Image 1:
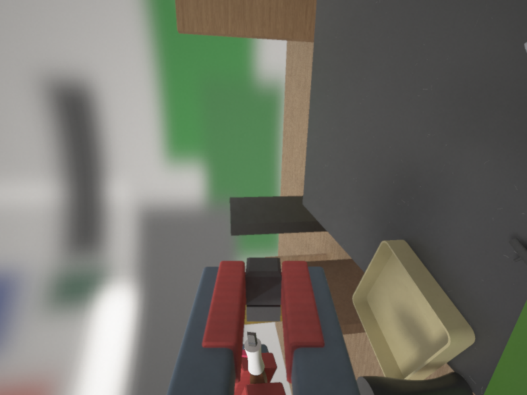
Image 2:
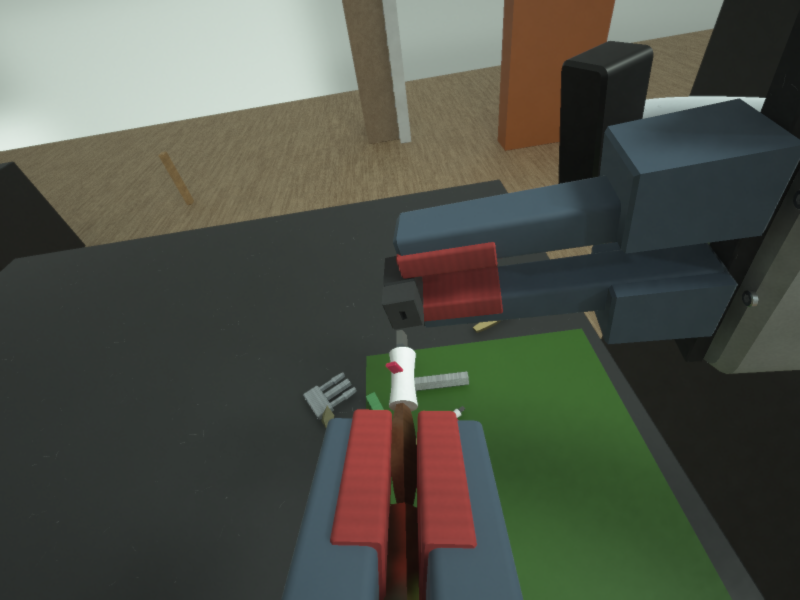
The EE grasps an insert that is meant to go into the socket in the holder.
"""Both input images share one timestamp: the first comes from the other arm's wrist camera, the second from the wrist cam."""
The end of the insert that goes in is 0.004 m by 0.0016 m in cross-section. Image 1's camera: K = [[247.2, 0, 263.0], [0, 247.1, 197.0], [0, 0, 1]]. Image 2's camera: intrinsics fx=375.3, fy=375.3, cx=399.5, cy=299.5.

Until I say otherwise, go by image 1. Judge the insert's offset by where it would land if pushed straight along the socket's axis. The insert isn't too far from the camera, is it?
No, it isn't.
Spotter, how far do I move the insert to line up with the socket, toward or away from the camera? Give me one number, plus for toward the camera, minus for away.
-1.0 mm
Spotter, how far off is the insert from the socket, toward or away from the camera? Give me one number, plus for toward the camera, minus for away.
+1.0 mm
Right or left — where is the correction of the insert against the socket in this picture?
Right
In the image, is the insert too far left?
Yes
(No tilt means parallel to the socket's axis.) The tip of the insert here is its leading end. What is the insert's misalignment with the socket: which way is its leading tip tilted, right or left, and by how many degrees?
Left, 5 degrees
